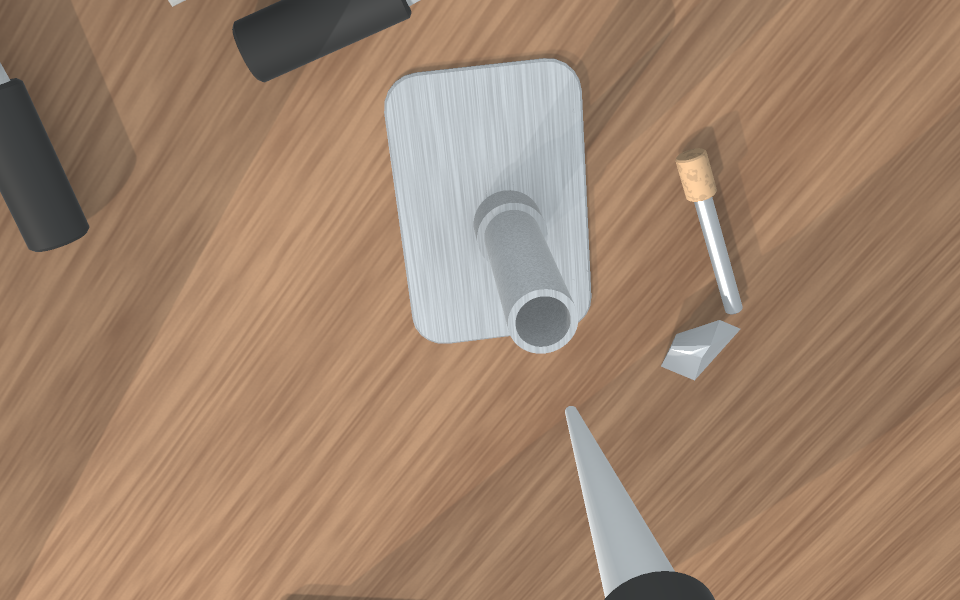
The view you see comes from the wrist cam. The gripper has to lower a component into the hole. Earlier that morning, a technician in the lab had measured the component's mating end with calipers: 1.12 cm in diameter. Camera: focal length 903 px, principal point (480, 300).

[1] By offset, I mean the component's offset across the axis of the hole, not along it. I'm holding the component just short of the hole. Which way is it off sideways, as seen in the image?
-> Left.
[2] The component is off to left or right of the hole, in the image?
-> Left
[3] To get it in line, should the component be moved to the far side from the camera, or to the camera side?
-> To the camera side, 0.9 mm.
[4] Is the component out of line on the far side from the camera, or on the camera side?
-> On the far side from the camera, 0.9 mm.
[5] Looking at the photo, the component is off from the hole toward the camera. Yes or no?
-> No
